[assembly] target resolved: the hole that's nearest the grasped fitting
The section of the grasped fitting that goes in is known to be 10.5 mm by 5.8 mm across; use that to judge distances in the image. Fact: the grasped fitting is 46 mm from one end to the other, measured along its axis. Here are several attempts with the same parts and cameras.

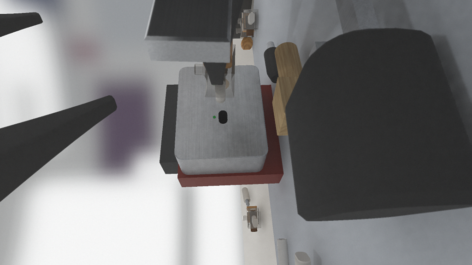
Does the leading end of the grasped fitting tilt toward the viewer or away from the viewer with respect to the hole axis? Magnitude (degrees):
Toward, 1°
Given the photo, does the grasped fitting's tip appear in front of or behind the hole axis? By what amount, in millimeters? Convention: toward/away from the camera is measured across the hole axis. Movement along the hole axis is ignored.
Behind, 1.5 mm
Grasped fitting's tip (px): (220, 96)
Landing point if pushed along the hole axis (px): (221, 115)

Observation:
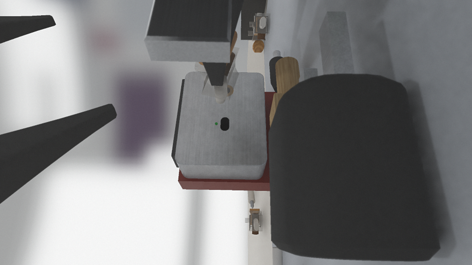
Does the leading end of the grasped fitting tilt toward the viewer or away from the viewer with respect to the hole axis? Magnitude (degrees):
Toward, 3°
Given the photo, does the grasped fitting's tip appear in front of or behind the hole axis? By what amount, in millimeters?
Behind, 4.2 mm
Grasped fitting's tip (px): (221, 97)
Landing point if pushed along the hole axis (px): (223, 118)

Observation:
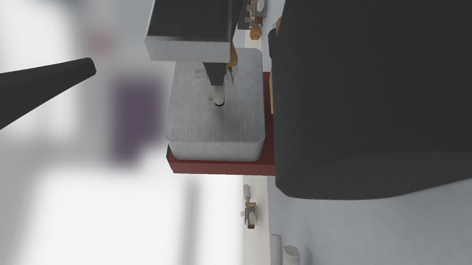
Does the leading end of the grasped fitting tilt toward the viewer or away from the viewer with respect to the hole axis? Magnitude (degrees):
Toward, 3°
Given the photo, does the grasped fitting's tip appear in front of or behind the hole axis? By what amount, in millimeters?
In front, 3.0 mm
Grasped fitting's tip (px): (218, 98)
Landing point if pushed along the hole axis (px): (218, 103)

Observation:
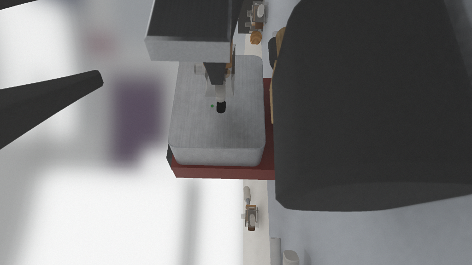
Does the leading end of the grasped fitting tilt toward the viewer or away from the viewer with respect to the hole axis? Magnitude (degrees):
0°
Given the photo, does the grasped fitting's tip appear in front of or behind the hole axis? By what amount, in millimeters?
0.0 mm
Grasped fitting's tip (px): (220, 95)
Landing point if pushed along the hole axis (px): (221, 106)
